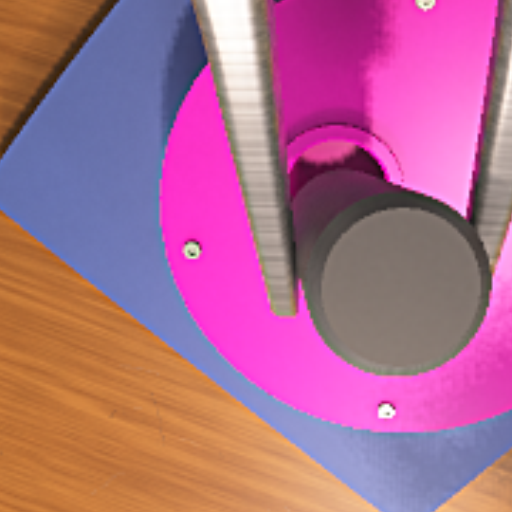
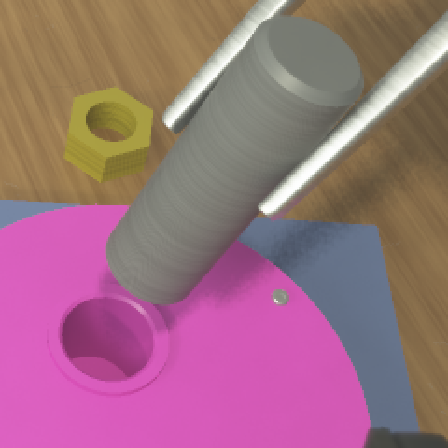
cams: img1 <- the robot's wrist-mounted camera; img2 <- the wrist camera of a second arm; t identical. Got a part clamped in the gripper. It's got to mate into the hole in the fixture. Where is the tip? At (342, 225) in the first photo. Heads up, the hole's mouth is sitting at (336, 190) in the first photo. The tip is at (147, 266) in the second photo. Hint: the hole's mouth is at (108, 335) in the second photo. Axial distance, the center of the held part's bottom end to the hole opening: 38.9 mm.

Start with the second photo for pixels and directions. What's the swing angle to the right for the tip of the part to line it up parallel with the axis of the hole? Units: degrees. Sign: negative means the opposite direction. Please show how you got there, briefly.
Tip at (147, 266)
50 mm back along its center line: (239, 148)
If it were straight, that would be at (184, 148)
The difference has a component of 53.2 px to the right
At about 4.58 px/mm, that's 53.2 / 4.58 = 11.6 mm
Its tail end leans asin(11.6 / 50) = 13° that way, so its tip points to the left
So: 13
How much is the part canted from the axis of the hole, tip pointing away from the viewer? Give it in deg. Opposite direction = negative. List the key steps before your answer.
Tip at (147, 266)
50 mm back along its center line: (239, 148)
If it were straight, that would be at (184, 148)
The difference has a component of 20.2 px away from the viewer
At about 3.45 px/mm, that's 20.2 / 3.45 = 5.9 mm
Its tail end leans asin(5.9 / 50) = 7° that way, so its tip points toward the viewer
So: -7
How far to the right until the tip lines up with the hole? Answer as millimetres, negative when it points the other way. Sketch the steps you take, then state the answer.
Tip at (147, 266), hole at (108, 335)
Gap along the axis ≈ 38.9 mm
Pushed straight in, it lands at (124, 338)
Its miss has a component of 16.6 px to the right
Scale that way ≈ 3.59 px/mm
Offset = 16.6 / 3.59 = 4.6 mm
So: -4.6
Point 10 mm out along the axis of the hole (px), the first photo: (334, 201)
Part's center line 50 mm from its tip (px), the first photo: (371, 255)
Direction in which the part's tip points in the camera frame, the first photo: [-0.09, -0.28, 0.95]
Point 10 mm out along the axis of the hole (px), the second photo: (113, 318)
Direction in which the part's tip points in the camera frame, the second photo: [-0.29, 0.63, 0.72]
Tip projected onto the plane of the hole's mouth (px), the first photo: (350, 178)
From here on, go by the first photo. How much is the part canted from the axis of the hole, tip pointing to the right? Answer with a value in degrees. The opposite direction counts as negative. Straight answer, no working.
-6
